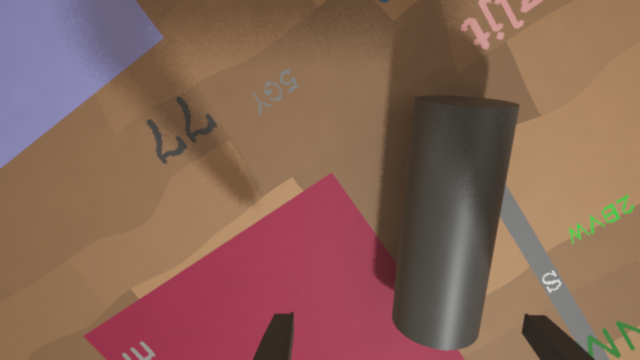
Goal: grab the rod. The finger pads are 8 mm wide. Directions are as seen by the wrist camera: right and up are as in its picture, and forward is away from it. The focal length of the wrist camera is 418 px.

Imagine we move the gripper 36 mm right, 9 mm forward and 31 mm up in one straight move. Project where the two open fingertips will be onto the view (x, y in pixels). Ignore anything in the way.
(390, 229) and (606, 230)

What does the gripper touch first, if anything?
Nothing

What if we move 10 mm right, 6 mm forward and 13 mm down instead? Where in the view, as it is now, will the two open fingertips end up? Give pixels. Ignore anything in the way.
(323, 349) and (542, 351)
